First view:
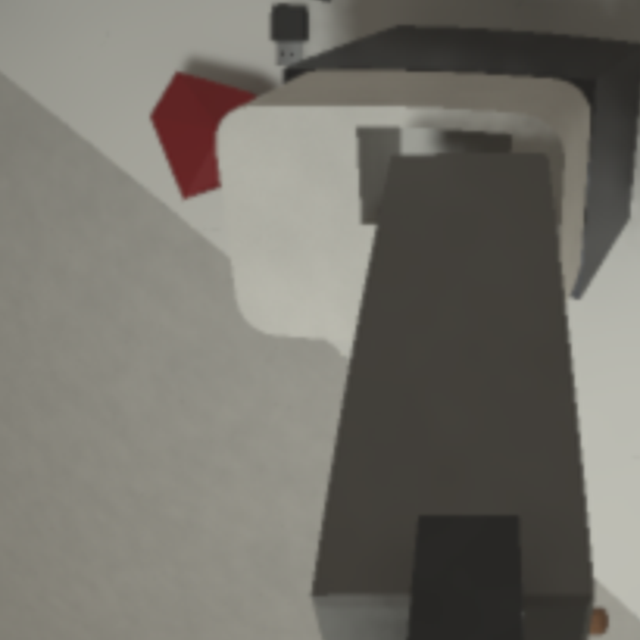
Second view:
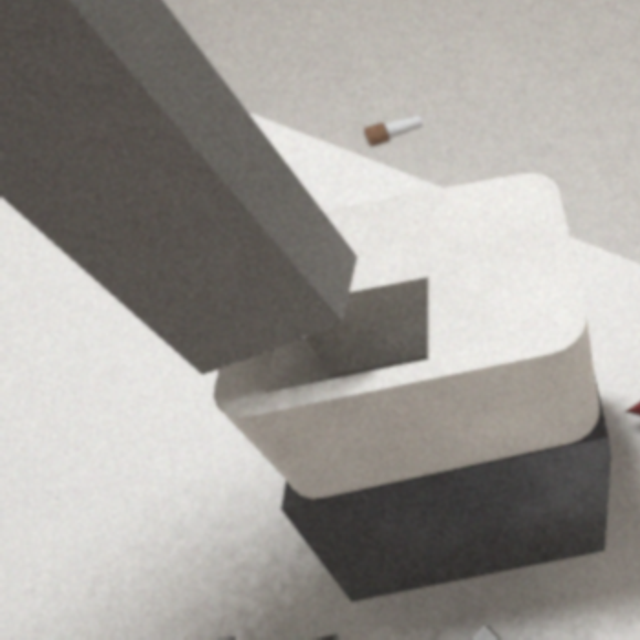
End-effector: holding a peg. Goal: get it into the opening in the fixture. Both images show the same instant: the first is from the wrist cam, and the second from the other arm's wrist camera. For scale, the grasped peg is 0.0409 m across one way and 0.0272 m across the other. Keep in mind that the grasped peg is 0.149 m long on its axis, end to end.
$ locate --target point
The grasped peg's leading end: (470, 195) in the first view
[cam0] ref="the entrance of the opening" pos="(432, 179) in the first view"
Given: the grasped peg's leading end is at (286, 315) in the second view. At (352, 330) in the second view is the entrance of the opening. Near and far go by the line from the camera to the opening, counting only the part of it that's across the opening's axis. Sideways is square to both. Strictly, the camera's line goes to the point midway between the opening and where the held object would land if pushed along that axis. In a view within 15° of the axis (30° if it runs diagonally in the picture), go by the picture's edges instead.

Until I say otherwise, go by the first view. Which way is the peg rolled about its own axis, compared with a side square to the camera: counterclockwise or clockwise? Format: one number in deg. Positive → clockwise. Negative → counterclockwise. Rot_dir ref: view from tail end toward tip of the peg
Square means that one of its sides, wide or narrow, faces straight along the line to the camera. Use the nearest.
-2.7
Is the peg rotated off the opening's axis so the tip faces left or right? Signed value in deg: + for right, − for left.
-13.0
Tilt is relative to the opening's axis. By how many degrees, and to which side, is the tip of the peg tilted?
13.0° to the left
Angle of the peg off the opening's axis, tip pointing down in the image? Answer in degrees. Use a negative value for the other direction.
-8.4
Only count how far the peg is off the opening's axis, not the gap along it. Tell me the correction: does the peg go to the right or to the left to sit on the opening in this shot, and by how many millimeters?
To the left, 14 millimeters
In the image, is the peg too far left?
No
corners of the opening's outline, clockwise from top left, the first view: (356, 125), (511, 133), (508, 236), (361, 224)
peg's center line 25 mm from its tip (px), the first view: (468, 240)
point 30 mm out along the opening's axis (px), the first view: (400, 213)
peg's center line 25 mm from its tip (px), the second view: (228, 252)
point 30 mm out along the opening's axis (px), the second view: (314, 263)
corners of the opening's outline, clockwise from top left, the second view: (283, 304), (429, 276), (429, 359), (265, 393)
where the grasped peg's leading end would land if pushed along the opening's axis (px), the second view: (304, 341)
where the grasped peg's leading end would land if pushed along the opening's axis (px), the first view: (481, 182)
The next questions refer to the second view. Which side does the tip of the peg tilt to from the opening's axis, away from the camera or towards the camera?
towards
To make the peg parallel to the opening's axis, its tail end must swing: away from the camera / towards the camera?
towards
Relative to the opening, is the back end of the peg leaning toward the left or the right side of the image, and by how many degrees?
Toward the left side, 7.6 degrees
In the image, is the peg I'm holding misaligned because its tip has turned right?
Yes
